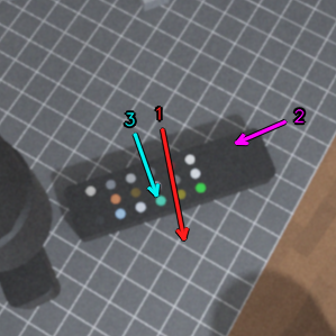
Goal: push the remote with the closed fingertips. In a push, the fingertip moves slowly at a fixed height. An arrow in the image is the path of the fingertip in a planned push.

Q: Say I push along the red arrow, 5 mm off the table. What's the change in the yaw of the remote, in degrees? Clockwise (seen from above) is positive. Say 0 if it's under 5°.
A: 33
